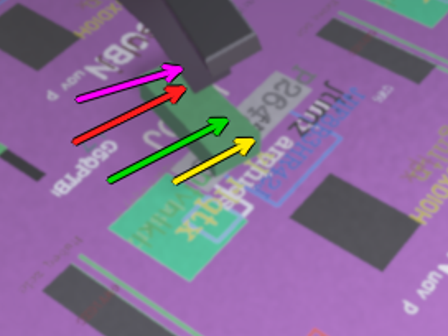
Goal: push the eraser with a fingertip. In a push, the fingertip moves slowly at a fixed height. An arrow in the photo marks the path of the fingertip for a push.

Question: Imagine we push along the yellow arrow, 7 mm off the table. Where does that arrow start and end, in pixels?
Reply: From (175, 181) to (251, 140)

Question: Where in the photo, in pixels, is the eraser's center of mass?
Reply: (198, 114)

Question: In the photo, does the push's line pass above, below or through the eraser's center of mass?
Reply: Below it

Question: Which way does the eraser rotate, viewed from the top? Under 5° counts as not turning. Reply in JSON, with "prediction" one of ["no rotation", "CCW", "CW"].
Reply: {"prediction": "CCW"}
